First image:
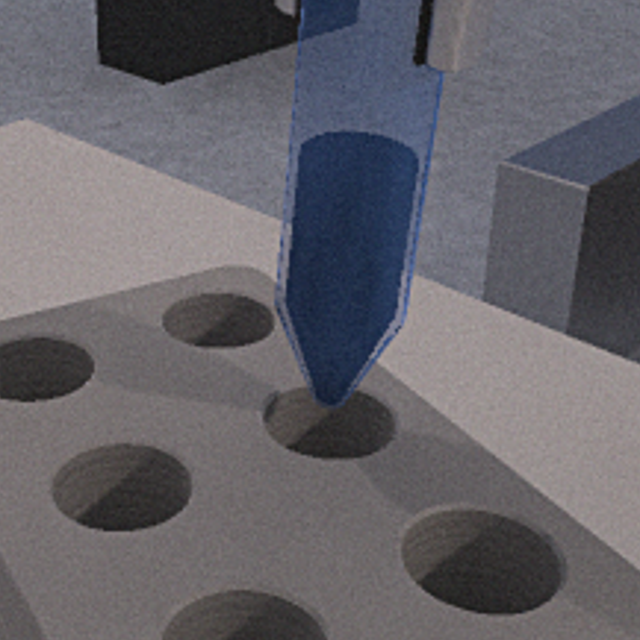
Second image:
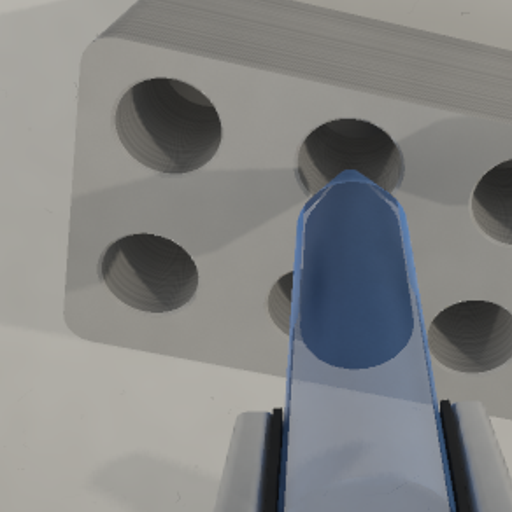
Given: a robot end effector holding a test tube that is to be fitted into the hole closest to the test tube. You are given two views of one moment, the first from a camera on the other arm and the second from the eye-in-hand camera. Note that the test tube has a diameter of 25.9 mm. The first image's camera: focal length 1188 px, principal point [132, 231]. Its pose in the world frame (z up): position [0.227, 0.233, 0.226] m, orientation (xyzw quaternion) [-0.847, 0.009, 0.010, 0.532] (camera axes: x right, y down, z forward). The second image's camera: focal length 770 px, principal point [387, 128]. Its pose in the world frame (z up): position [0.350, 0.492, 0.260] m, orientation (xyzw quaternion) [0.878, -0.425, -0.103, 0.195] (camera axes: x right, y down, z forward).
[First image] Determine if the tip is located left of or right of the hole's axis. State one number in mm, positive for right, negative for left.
-0.3

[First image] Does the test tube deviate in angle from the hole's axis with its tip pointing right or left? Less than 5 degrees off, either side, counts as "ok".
ok

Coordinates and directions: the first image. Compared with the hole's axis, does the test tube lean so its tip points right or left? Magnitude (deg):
Left, 3 degrees

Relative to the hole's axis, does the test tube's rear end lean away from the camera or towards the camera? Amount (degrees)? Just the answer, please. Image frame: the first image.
Towards, 4 degrees

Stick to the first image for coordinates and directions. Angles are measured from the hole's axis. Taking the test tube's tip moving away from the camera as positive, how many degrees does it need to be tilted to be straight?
-4°

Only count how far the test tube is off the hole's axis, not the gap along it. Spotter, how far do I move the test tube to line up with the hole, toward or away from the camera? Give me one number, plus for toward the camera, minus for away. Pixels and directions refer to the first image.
-1.0 mm
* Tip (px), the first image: [328, 399]
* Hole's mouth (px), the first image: [328, 417]
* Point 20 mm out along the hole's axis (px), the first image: [333, 336]
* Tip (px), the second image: [349, 179]
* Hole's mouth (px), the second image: [349, 167]
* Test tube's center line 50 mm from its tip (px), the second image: [356, 303]
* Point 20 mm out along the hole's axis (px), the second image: [344, 206]
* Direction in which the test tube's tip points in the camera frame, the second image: [-0.07, -0.44, 0.90]
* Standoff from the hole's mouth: 5.2 mm
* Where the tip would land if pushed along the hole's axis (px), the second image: [350, 170]
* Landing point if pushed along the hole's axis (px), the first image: [327, 420]
